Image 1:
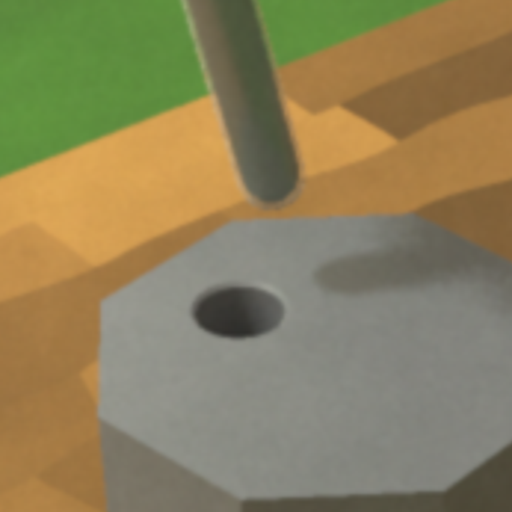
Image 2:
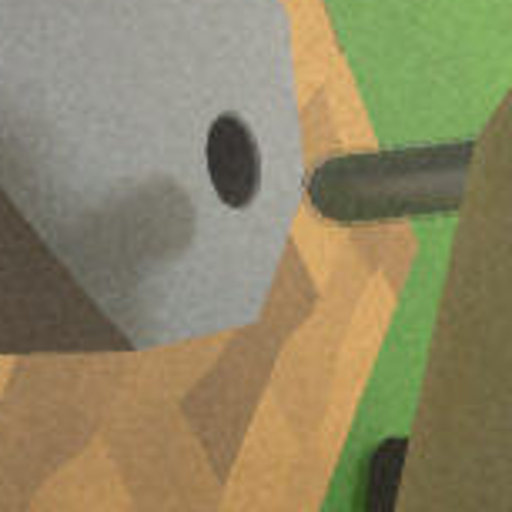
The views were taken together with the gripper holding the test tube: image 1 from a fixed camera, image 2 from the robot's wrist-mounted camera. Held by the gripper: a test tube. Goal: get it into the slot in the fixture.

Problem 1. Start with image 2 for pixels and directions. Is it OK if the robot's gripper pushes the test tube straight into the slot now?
No. Swing the test tube's tail end 2 degrees toward the top of the picture and 12 degrees toward the viewer, pivoting on its leading end. Shift the test tube 0.0047 m toward the top of the picture and 0.0058 m away from the viewer. Then push it straight in.
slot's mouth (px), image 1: (240, 309)
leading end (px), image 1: (279, 203)
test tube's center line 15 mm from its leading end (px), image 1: (248, 98)
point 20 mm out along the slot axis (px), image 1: (232, 172)
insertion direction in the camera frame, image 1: [0.00, 0.74, 0.68]
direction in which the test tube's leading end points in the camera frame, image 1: [0.21, 0.73, 0.66]
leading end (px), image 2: (303, 193)
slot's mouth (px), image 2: (235, 160)
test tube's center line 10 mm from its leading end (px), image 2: (391, 183)
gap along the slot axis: 0.0119 m
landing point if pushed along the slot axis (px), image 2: (214, 205)
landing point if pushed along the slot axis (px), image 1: (282, 283)
